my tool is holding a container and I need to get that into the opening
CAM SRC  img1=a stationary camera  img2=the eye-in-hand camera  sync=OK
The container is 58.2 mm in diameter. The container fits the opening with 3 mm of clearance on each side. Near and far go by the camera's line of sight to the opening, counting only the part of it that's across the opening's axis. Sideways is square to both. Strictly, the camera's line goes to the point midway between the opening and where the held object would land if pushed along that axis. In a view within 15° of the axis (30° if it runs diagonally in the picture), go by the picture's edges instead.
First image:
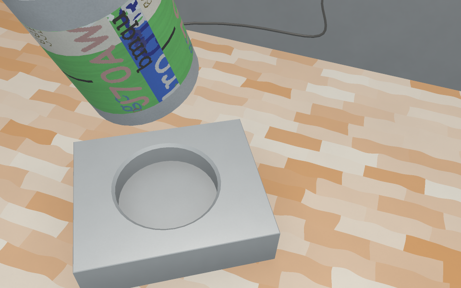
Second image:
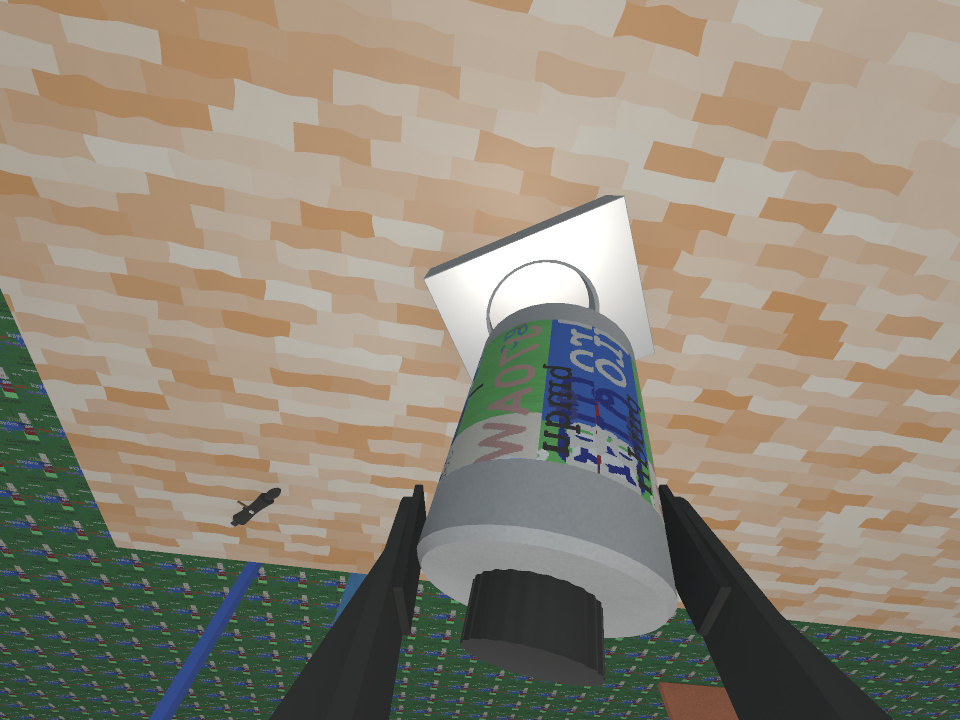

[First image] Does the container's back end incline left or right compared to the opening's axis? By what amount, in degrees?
left, 16°

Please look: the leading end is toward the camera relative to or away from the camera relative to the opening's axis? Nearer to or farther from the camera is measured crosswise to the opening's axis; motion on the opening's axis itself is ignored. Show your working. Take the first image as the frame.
The first image: leading end at x=145, y=79, opening at x=166, y=183
The second image: leading end at x=555, y=363, opening at x=542, y=317
Let g be the gap along the axis, d the offset away from the first image's camera, and s the offset to the right in the first image
s ≈ -4.6 mm
In the first image it looks 53.9 mm out along the axis: 0.61 g + 0.79 d + 0.01 s = 53.9
In the second image it looks 18.8 mm out along the axis: 0.36 g - 0.92 d + 0.13 s = 18.8
Solving: g = 76.8 mm, d = 9.0 mm
=> away

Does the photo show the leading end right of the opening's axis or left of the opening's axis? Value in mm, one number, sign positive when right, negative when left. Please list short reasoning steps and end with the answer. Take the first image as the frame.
Leading end at x=145, y=79, opening at x=166, y=183
Gap along the axis ≈ 76.6 mm
Pushed straight in, it lands at x=158, y=173
Its miss has a component of 7.3 px left
Scale that way ≈ 1.6 px/mm
Offset = 7.3 / 1.6 = 4.6 mm
=> -4.6

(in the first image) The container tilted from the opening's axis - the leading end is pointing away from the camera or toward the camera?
away
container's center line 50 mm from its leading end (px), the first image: x=99, y=5
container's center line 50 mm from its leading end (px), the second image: x=545, y=473
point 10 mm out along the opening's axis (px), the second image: x=545, y=323
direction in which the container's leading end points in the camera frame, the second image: [0.21, -0.65, 0.73]
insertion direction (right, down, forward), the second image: [0.00, -0.45, 0.89]
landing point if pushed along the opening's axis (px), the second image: x=531, y=306
